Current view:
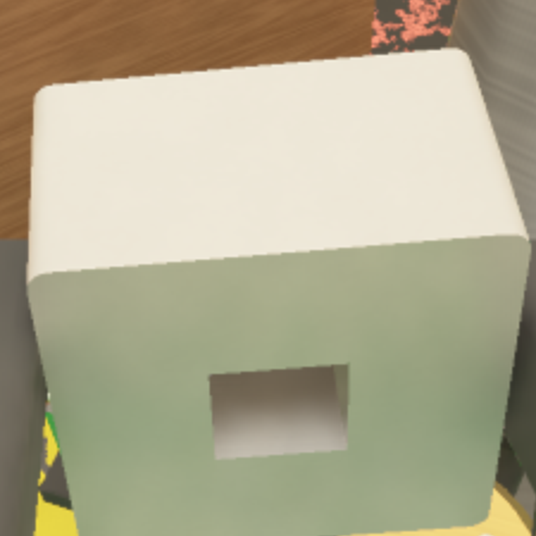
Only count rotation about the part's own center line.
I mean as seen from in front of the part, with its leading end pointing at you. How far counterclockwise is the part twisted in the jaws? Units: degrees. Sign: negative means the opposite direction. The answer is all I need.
-6
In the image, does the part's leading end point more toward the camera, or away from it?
Away
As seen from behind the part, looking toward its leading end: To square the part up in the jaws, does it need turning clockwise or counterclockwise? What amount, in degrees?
Clockwise, 6 deg
